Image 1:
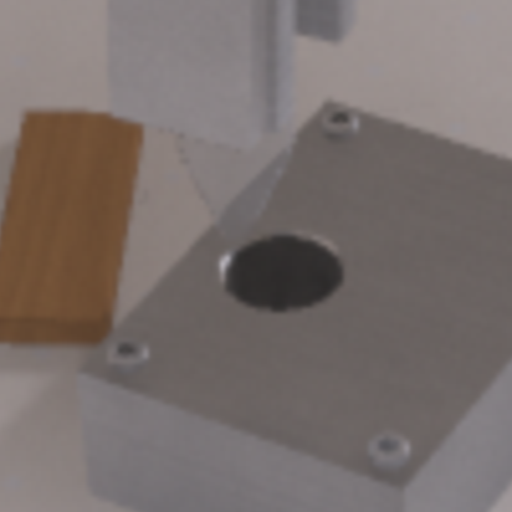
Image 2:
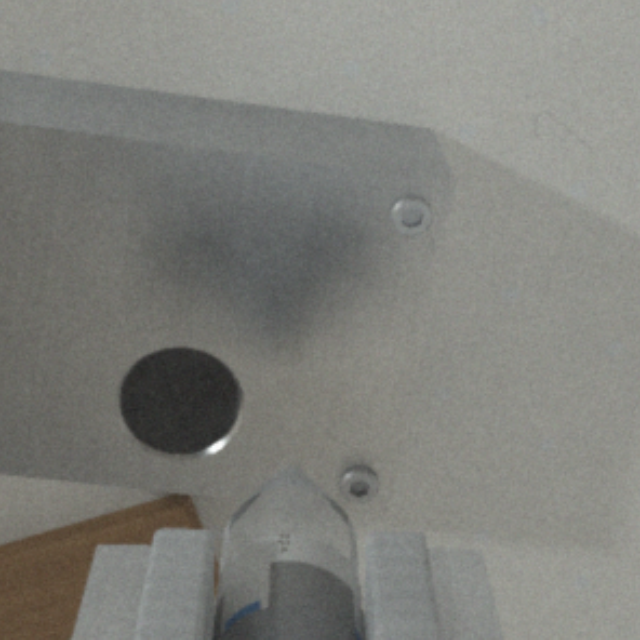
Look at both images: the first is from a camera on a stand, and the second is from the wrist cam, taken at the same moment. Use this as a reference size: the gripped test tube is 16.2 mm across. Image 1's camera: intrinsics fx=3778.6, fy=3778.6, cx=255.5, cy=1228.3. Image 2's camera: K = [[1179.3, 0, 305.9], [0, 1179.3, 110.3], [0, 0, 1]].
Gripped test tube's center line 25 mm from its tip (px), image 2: (289, 603)
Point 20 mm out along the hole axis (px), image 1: (276, 158)
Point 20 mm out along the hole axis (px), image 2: (170, 486)
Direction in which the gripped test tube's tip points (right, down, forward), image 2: [-0.01, -0.26, 0.97]
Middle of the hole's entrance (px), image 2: (179, 404)
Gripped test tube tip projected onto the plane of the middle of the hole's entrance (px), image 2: (287, 403)
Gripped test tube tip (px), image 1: (235, 231)
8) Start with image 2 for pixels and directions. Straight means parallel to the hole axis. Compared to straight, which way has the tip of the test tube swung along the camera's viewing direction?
Away from the camera
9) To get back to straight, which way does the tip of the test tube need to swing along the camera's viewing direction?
Toward the camera
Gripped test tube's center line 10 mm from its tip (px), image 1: (235, 173)
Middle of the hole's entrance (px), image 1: (282, 270)
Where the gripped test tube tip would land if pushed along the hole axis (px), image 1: (241, 335)
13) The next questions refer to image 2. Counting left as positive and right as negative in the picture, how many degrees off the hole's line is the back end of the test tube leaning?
2°
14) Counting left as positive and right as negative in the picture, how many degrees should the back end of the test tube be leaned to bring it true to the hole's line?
-2°
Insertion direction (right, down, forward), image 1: [0.05, 0.61, 0.79]
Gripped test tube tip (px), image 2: (290, 478)
